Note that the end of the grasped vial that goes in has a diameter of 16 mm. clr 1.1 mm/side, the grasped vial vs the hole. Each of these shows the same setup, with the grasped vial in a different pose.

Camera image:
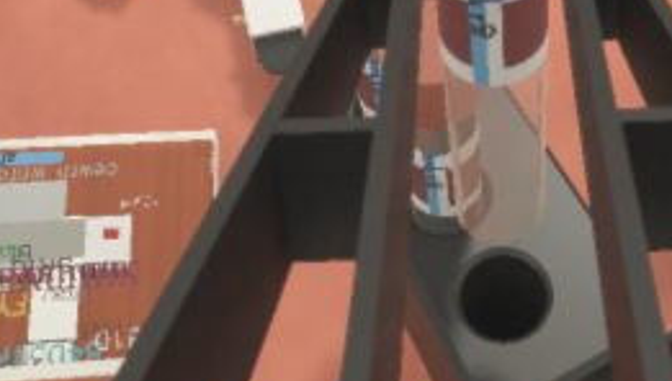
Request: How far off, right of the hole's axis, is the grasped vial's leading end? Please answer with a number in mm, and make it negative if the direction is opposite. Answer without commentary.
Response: 0.0
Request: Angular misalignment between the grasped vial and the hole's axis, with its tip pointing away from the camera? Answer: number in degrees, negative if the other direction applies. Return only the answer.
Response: 0
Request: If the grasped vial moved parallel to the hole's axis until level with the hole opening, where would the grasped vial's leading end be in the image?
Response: (503, 294)

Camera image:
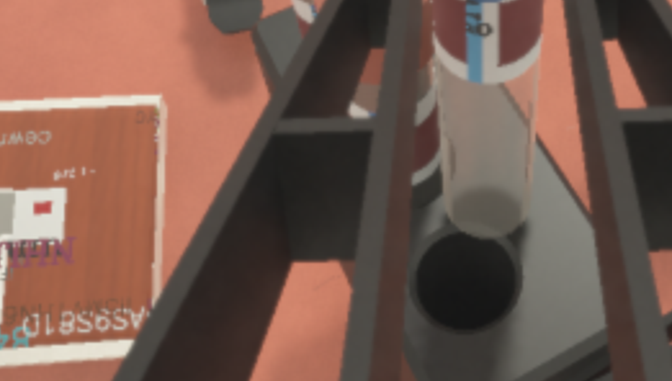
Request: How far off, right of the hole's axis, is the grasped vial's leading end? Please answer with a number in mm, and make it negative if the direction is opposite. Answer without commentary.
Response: 5.0
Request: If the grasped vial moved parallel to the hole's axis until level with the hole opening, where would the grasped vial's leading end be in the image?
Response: (488, 210)

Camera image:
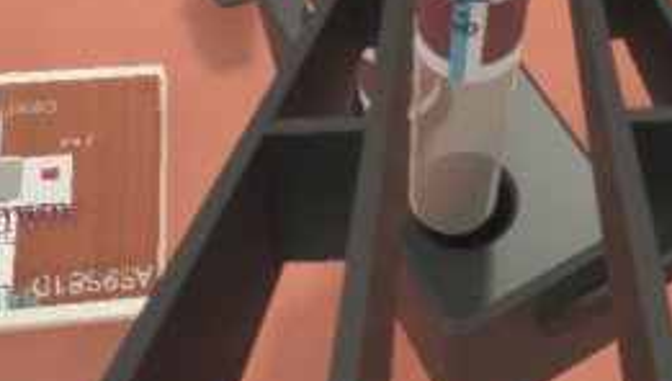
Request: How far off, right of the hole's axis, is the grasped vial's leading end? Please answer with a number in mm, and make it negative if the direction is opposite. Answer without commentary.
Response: -2.3
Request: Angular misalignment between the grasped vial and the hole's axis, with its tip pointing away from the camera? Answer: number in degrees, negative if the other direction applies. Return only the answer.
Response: 2
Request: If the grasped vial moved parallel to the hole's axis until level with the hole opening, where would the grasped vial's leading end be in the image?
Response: (453, 209)

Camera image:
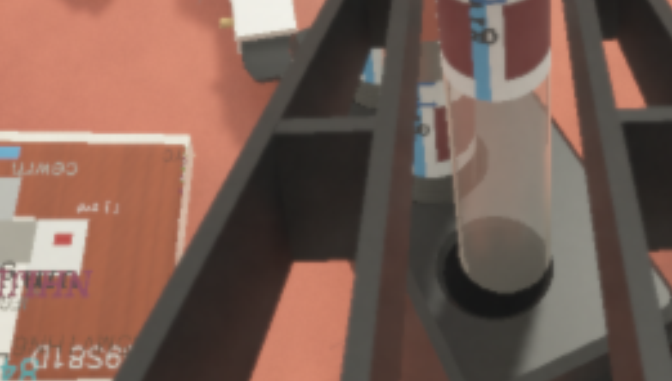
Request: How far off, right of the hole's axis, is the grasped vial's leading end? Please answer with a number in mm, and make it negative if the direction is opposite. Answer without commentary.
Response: 1.9
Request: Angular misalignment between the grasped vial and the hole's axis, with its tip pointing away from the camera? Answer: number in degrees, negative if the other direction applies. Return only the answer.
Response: 2
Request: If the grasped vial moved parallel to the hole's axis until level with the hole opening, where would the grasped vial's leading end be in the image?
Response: (505, 258)

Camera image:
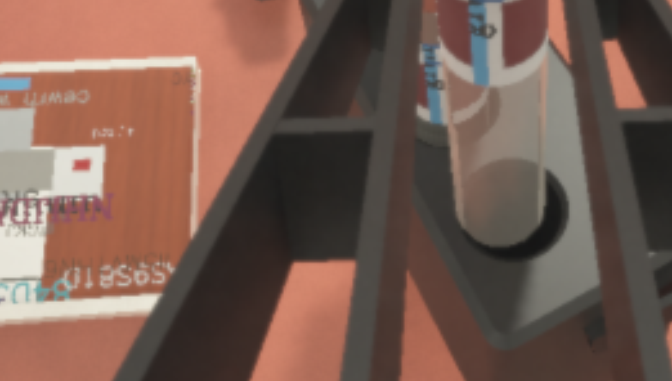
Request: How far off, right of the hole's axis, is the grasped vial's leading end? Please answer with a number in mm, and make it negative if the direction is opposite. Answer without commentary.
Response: -2.3
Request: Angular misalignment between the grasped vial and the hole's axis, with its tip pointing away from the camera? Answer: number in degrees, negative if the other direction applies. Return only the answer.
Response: 0
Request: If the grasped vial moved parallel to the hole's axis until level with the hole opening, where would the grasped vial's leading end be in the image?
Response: (500, 210)

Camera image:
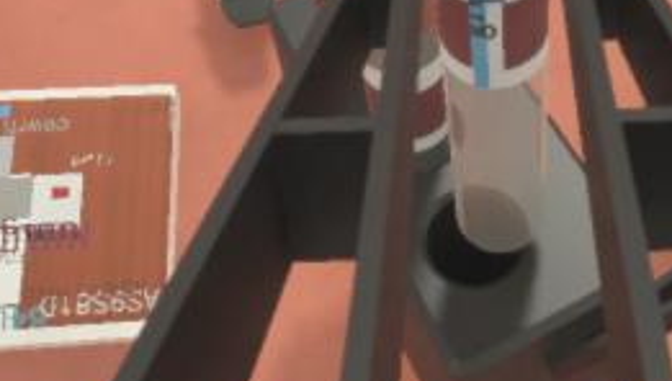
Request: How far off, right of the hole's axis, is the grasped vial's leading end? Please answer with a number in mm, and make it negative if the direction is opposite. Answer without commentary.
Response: 5.1
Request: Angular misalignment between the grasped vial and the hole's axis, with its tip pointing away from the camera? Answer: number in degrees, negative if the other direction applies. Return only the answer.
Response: 0
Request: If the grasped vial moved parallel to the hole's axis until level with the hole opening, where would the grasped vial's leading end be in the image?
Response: (501, 231)

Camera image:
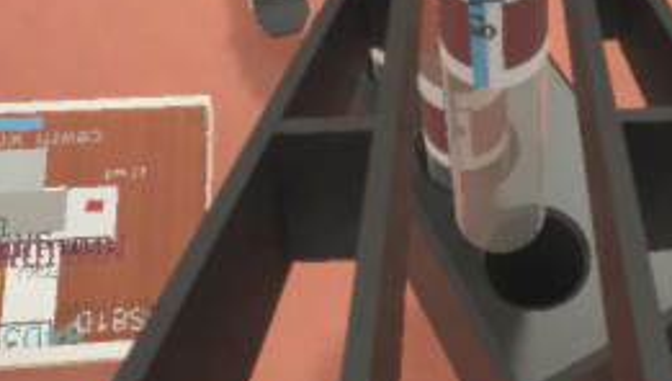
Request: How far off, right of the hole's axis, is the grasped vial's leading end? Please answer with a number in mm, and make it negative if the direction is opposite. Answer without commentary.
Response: -6.0
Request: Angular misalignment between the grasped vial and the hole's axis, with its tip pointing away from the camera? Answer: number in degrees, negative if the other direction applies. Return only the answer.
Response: 0
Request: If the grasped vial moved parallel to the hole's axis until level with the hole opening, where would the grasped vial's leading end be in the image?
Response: (500, 227)

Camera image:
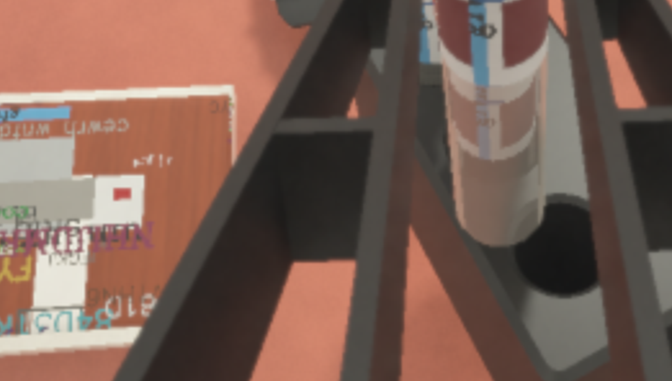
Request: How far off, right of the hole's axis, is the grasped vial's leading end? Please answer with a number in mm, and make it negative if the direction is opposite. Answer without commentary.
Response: -11.4
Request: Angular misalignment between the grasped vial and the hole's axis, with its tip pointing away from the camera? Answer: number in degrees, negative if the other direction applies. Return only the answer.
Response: 0
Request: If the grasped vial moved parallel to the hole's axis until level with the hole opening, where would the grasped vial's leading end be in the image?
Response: (500, 230)
